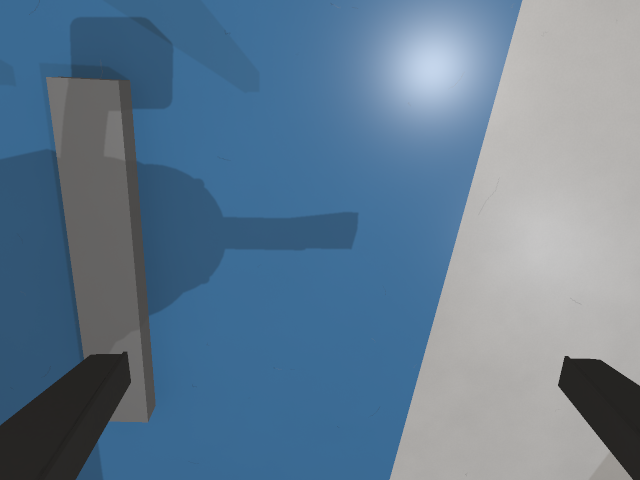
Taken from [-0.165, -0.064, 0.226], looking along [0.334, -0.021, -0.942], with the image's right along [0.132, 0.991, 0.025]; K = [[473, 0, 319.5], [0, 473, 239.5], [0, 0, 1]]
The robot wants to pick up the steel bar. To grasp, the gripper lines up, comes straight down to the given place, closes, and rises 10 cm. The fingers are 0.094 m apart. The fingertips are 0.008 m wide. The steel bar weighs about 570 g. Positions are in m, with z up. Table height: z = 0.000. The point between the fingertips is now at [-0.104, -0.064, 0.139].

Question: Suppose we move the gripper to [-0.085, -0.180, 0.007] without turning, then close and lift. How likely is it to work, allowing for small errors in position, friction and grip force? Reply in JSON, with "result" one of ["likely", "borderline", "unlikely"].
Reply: {"result": "likely"}

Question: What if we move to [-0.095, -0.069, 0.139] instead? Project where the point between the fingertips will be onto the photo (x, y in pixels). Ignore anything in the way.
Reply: [330, 405]

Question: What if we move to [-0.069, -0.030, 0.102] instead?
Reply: [457, 378]

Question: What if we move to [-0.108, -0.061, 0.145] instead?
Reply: [364, 368]

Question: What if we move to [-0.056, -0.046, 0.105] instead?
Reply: [411, 426]
